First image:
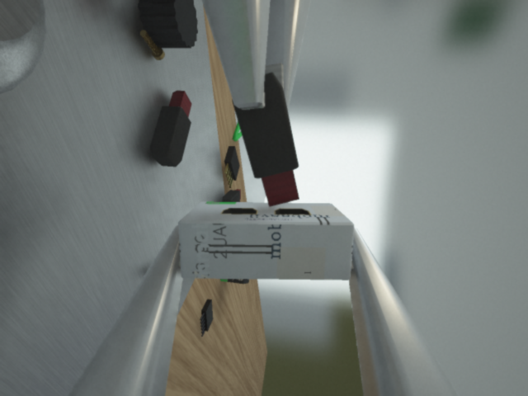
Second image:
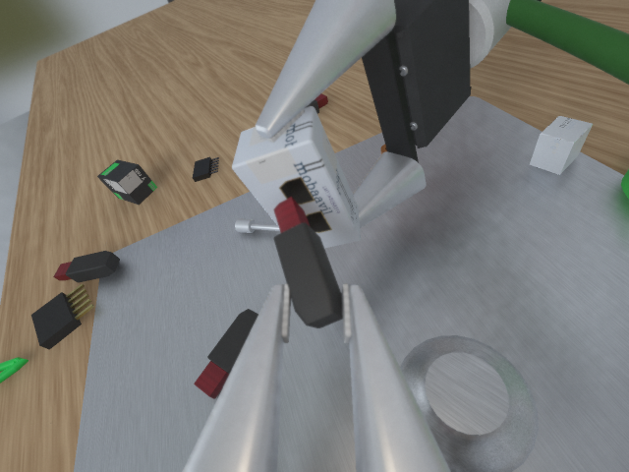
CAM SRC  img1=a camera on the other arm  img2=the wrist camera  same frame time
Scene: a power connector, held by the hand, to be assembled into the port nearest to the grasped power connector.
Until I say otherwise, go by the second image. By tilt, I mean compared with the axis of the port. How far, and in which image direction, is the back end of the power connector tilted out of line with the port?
19.8° to the right
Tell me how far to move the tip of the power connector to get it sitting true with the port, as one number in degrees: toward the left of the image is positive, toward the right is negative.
-19.8°
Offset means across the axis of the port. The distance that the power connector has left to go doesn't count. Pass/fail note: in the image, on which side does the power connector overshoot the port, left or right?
Left
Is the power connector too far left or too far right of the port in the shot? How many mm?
Left, 3.1 mm
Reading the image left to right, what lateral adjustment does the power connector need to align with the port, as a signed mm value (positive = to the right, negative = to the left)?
+3.1 mm
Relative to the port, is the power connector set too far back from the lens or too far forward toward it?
Too far back from the lens, 6.0 mm.
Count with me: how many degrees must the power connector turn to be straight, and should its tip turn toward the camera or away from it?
6.1 degrees, away from the camera.
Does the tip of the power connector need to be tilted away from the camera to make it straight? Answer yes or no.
yes
